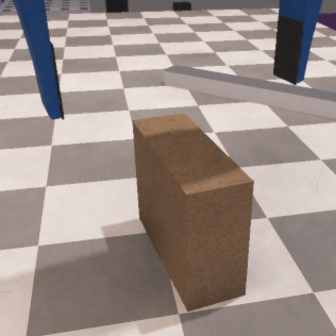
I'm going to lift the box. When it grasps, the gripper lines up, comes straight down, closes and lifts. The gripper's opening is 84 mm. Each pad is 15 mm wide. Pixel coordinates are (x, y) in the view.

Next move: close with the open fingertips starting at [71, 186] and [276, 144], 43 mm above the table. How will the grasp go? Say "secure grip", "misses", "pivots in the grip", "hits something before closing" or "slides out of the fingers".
secure grip
